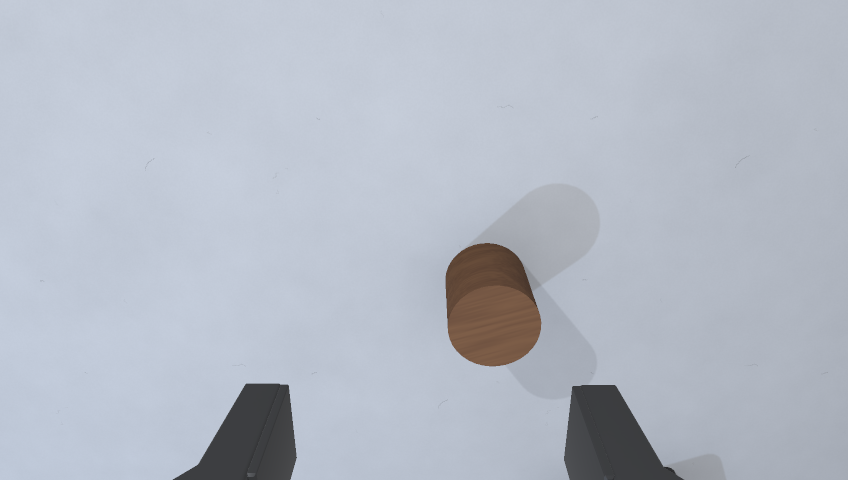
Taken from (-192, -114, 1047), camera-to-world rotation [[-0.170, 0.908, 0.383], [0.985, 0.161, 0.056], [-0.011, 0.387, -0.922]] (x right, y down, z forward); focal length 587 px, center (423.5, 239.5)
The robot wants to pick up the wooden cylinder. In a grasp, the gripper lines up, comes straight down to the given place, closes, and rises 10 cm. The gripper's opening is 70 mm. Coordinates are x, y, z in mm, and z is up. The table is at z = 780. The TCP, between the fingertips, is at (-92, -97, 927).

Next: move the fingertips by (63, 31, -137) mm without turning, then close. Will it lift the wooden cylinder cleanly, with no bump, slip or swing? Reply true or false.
false

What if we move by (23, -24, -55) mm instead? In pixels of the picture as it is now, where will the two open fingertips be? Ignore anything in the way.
(254, 358) and (451, 359)

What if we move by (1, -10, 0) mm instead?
(255, 417) and (530, 419)
